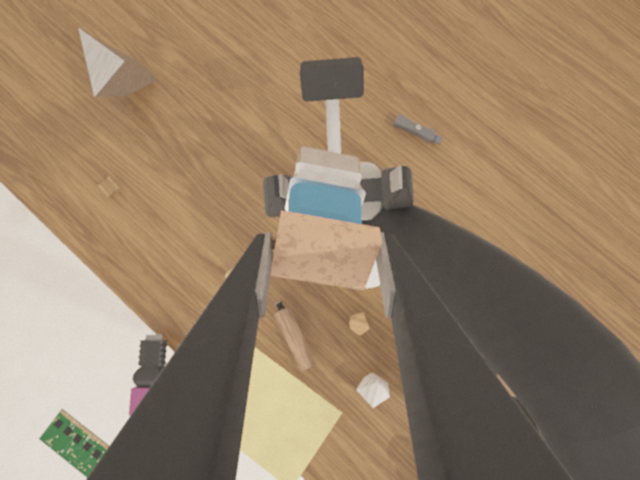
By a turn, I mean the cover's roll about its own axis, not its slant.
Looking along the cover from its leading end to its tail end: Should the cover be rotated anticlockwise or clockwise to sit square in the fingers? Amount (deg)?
11° clockwise
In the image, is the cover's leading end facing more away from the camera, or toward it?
Away
